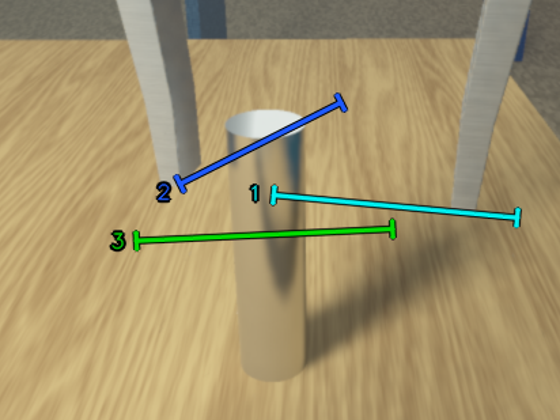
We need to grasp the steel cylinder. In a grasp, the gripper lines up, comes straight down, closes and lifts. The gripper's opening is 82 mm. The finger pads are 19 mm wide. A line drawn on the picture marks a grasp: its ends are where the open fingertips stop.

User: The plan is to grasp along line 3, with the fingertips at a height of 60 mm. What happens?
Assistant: It's held firmly, and lifts cleanly.
